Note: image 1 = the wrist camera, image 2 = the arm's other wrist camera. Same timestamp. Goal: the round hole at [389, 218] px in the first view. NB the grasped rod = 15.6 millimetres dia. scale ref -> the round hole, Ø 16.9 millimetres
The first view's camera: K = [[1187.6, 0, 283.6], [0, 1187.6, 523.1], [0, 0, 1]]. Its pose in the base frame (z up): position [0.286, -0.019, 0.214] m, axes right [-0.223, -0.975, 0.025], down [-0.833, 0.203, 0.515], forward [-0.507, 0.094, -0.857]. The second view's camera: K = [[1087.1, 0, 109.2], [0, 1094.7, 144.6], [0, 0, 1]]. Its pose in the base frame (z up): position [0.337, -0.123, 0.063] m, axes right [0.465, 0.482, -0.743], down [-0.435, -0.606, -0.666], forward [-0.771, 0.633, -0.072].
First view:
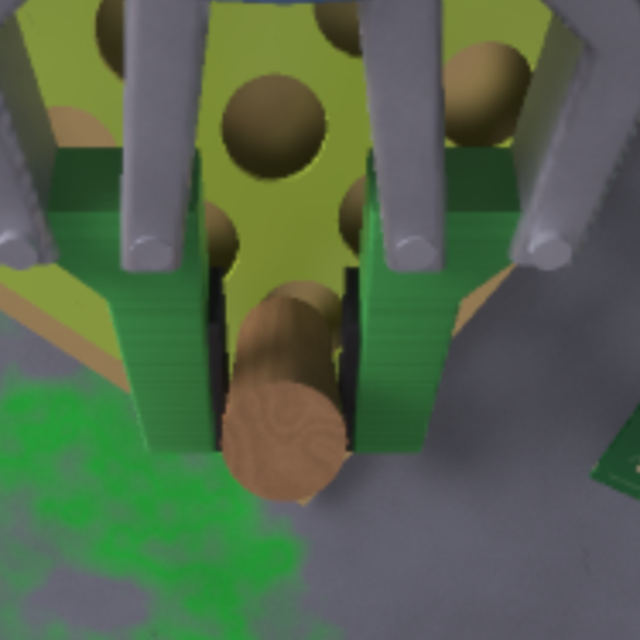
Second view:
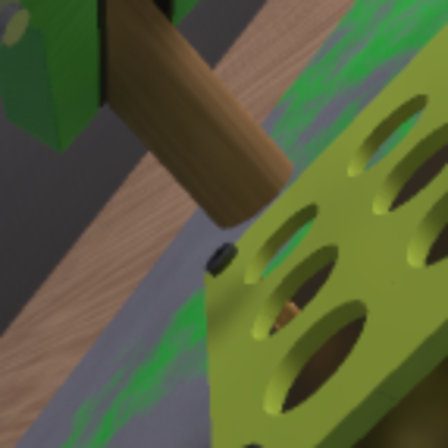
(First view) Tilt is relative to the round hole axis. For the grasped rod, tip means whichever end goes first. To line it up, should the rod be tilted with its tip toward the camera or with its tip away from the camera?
Tilt it 9° with its tip toward the camera.
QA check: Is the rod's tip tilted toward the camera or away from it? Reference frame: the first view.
The tip is tilted 9° away from the camera.
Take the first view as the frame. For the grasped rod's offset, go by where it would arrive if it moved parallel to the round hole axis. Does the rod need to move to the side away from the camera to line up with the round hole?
No
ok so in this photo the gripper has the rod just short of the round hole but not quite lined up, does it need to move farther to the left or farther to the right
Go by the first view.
farther to the right
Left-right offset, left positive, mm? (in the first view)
20.8 mm
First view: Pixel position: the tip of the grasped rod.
(284, 343)
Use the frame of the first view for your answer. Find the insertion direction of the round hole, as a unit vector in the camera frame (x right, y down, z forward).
[-0.02, -0.51, 0.86]
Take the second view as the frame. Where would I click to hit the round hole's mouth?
(294, 291)
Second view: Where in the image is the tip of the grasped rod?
(254, 194)
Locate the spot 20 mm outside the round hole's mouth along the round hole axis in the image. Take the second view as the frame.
(187, 194)
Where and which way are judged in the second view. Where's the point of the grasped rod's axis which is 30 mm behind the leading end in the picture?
(130, 54)
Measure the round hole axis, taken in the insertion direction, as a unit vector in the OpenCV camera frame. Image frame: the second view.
[0.74, 0.67, 0.07]
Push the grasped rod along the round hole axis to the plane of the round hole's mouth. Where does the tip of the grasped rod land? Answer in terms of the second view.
(292, 228)
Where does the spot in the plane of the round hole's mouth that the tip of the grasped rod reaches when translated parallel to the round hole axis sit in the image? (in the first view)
(282, 324)
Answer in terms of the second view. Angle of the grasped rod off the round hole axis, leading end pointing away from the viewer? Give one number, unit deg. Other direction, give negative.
8
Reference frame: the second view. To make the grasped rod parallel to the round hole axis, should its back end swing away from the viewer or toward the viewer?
Away
